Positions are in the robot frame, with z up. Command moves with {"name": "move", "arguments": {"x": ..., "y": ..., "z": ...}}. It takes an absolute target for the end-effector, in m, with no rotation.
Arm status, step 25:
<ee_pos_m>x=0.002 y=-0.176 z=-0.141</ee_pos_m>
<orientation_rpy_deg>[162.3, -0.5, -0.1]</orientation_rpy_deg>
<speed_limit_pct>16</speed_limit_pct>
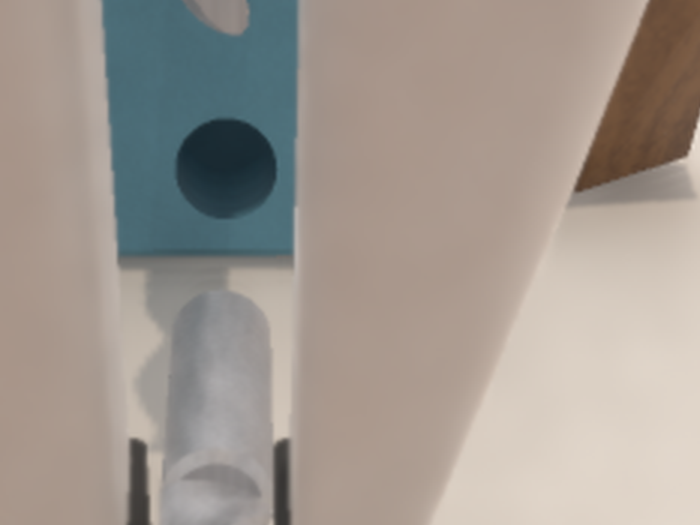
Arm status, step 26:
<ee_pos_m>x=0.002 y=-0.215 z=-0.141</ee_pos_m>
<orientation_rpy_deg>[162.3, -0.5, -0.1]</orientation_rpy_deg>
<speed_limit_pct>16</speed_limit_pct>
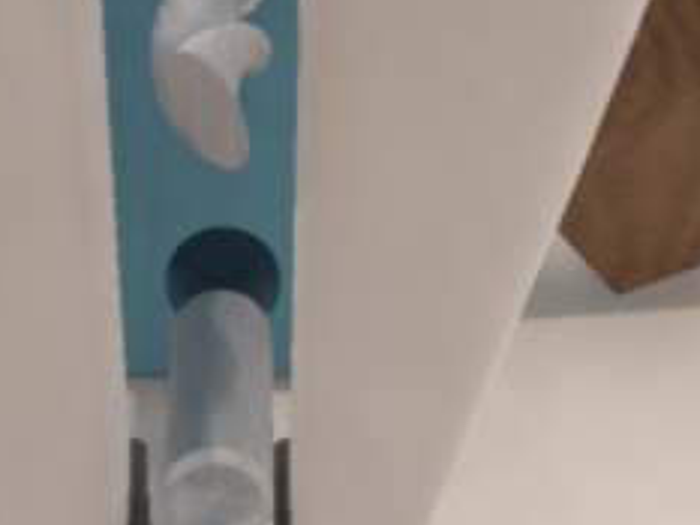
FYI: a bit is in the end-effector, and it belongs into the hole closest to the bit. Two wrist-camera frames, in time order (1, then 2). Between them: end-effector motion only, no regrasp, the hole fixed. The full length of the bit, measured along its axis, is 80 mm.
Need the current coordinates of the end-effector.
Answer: x=0.002 y=-0.215 z=-0.141

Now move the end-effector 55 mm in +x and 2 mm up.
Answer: {"name": "move", "arguments": {"x": 0.057, "y": -0.215, "z": -0.139}}
